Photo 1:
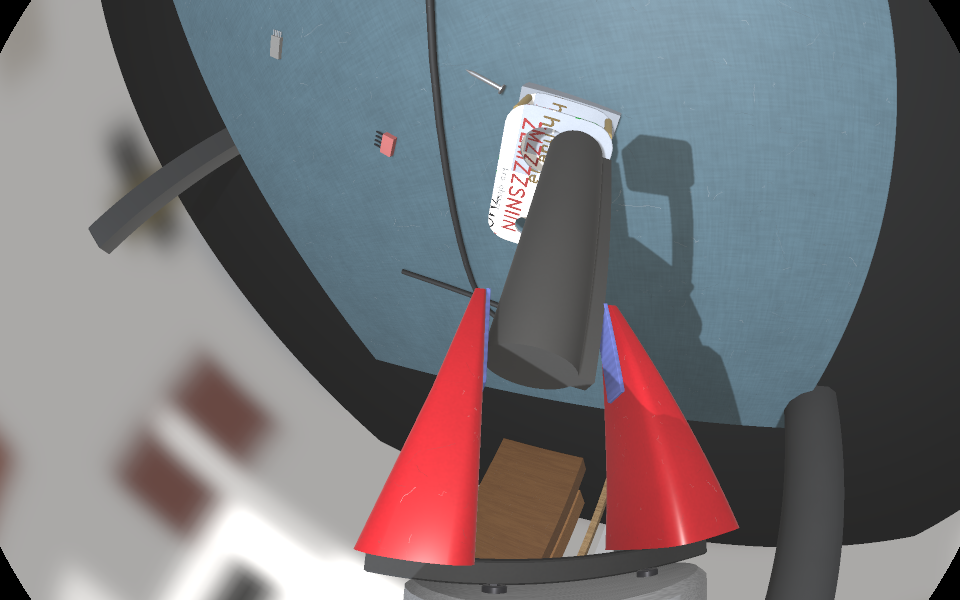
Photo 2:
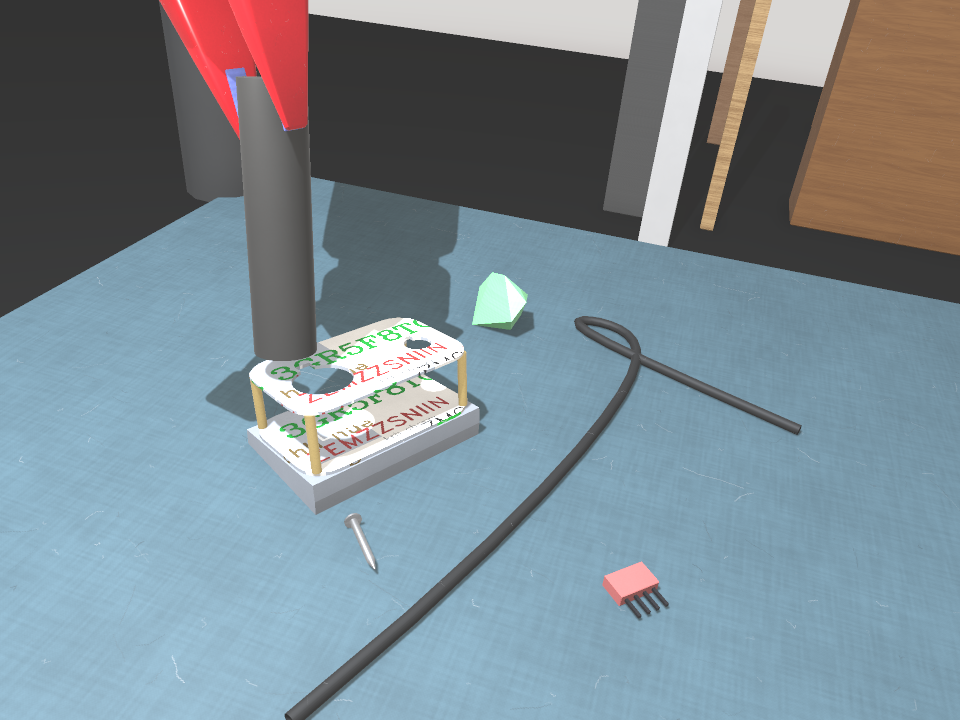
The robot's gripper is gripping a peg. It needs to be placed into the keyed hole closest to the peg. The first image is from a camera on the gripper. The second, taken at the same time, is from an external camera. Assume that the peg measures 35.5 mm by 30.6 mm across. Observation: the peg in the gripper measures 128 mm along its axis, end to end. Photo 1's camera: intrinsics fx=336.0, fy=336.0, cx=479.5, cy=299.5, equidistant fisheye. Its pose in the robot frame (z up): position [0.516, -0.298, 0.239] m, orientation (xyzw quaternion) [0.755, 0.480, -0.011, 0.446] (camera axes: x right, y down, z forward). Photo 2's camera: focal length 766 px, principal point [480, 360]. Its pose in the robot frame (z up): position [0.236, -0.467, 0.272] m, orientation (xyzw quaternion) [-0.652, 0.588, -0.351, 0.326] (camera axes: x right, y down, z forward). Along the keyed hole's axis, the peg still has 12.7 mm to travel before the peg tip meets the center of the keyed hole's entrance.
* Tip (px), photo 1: [575, 154]
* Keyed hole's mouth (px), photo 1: [545, 150]
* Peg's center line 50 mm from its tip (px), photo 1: [565, 208]
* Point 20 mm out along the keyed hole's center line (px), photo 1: [539, 163]
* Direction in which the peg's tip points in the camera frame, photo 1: [0.29, -0.79, 0.54]
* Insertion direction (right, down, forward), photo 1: [0.33, -0.71, 0.62]
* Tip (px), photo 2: [285, 350]
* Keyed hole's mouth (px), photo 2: [322, 379]
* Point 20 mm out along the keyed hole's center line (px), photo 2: [318, 343]
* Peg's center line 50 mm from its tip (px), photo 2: [280, 252]
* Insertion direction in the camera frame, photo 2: [0.01, 0.89, 0.46]
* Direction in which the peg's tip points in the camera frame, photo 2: [-0.04, 0.93, 0.36]
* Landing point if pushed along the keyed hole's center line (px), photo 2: [289, 372]
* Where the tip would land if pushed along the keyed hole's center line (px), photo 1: [577, 146]
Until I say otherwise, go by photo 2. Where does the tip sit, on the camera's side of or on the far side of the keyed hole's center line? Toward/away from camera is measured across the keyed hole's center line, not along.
Far side
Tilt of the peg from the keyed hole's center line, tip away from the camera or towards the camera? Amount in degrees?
Towards, 5°
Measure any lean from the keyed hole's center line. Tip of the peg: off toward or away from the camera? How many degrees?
Toward, 5°
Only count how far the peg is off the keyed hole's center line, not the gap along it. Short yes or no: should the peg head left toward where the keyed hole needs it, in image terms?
No
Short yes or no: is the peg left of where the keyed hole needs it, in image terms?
Yes
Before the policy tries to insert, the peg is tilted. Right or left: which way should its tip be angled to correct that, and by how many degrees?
Right, 5 degrees
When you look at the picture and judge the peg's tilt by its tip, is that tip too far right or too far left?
The tip is too far left.
